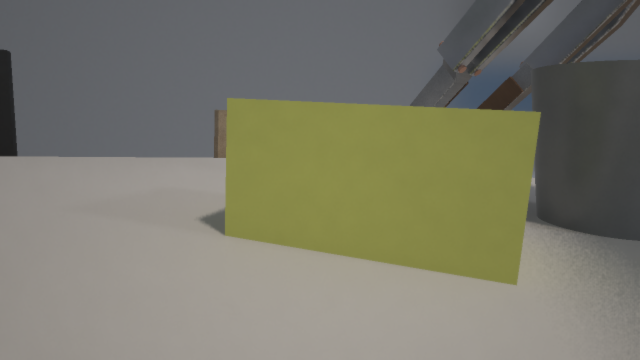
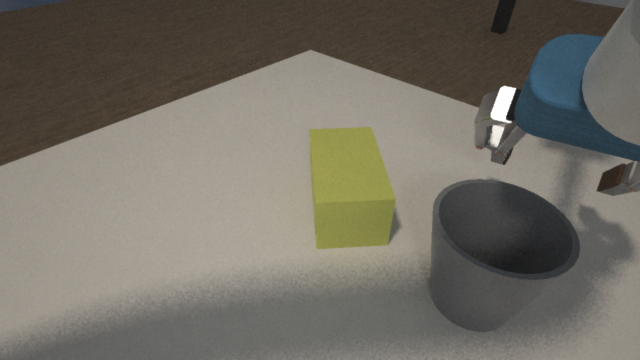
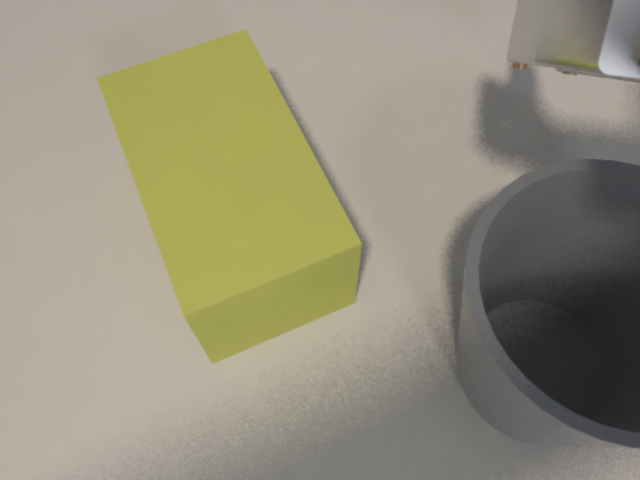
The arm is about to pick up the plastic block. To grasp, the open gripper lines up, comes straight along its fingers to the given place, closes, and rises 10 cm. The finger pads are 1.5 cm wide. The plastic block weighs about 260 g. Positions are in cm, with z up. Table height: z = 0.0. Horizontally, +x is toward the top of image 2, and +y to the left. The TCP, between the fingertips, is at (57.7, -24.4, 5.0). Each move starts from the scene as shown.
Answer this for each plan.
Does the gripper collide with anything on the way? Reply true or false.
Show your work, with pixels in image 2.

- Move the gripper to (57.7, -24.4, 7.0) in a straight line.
Path of the gripper's tip: (551, 168) to (562, 148)
Height above the table: 5.0 cm to 7.0 cm
Nothing is in the way.
Answer: false

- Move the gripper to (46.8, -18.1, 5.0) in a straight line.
Path of the gripper's tip: (551, 168) to (534, 288)
Height above the table: 5.0 cm to 5.0 cm
After 3.3 cm, a finger hits the cup at (492, 180).
Answer: true

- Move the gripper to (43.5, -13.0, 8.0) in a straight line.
Path of the gripper's tip: (551, 168) to (477, 313)
Height above the table: 5.0 cm to 8.0 cm
After 4.6 cm, a finger hits the cup at (491, 179).
Answer: true
